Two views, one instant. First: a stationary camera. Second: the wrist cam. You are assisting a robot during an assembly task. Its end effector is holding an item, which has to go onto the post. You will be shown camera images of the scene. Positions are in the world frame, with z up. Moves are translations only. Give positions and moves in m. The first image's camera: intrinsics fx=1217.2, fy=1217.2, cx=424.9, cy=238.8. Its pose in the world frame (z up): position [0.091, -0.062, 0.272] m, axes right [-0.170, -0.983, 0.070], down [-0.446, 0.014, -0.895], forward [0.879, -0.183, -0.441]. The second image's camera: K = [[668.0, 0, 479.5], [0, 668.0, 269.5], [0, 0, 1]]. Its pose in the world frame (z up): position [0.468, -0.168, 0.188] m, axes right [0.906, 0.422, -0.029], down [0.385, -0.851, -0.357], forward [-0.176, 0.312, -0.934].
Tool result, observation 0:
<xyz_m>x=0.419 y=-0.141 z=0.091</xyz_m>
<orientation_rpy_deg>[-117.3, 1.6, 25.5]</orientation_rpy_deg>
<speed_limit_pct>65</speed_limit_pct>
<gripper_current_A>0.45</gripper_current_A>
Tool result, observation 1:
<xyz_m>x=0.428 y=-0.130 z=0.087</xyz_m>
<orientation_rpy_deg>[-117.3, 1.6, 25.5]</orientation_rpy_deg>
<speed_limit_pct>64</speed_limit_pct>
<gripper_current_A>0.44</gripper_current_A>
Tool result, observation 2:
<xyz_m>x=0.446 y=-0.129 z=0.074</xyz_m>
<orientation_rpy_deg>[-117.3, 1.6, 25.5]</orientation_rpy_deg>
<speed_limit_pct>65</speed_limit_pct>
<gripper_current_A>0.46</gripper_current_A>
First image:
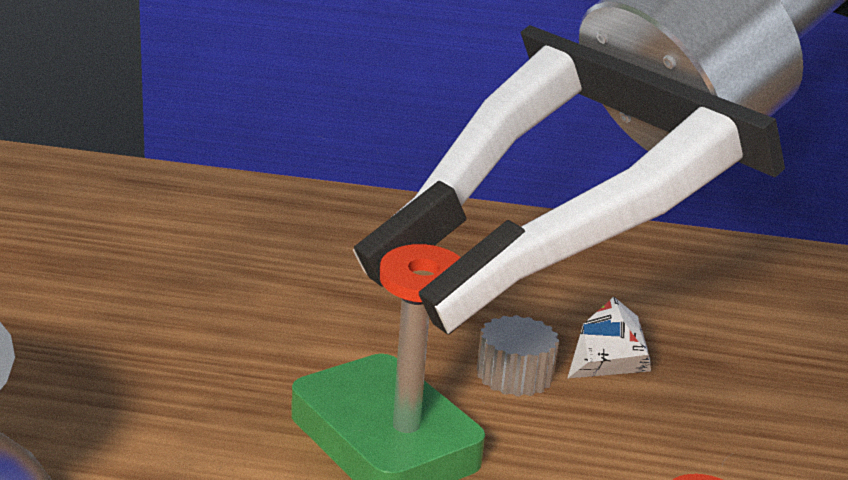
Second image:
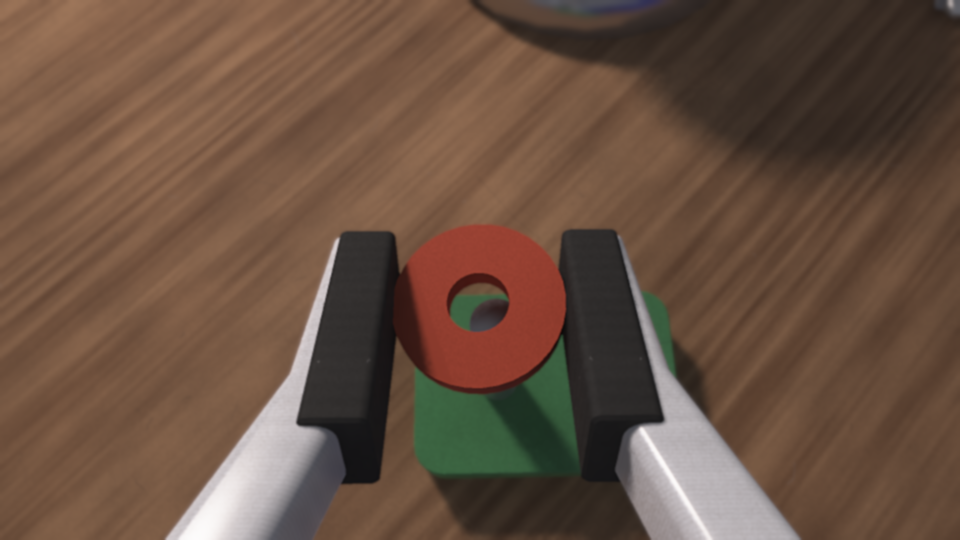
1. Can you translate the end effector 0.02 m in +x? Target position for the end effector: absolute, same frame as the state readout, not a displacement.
x=0.466 y=-0.129 z=0.074
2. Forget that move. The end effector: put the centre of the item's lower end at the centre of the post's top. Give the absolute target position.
x=0.448 y=-0.128 z=0.065
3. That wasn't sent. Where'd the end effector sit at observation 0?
x=0.419 y=-0.141 z=0.091
